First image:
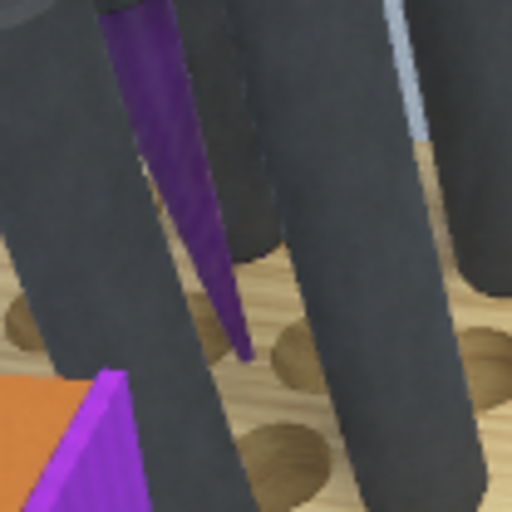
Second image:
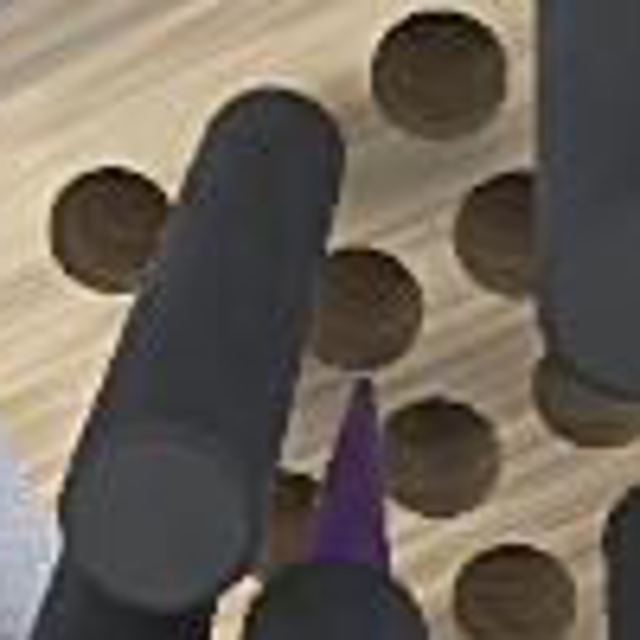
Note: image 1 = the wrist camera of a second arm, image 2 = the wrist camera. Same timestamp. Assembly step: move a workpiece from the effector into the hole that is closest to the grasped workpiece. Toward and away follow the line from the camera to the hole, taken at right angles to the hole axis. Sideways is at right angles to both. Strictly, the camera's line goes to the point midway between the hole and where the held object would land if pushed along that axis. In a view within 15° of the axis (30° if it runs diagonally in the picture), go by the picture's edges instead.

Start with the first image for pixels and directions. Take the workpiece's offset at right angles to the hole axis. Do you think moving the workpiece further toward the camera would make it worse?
No

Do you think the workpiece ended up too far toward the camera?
No

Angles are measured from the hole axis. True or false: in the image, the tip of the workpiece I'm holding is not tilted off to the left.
True

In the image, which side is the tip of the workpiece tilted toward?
Right

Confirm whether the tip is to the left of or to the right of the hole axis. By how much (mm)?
Right, 0.8 mm

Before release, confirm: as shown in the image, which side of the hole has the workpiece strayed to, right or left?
Right
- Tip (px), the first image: [246, 357]
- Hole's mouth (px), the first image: [274, 467]
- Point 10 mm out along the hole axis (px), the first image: [253, 404]
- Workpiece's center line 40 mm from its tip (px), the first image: [141, 54]
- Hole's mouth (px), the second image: [357, 309]
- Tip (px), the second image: [364, 386]
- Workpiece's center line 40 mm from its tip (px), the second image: [341, 580]
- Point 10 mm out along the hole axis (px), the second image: [350, 348]
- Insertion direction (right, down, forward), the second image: [-0.01, -0.47, 0.88]
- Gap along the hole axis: 14.4 mm
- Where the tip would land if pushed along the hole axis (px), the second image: [373, 327]
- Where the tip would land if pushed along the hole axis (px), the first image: [277, 450]
